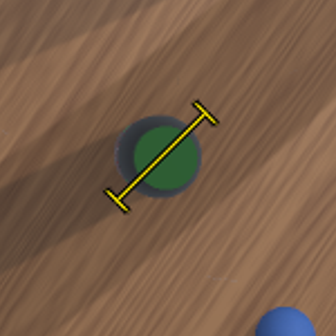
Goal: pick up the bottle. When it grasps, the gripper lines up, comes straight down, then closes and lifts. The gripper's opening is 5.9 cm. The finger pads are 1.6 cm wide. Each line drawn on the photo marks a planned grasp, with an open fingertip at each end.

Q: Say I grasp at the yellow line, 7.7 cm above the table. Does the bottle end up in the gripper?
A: Yes
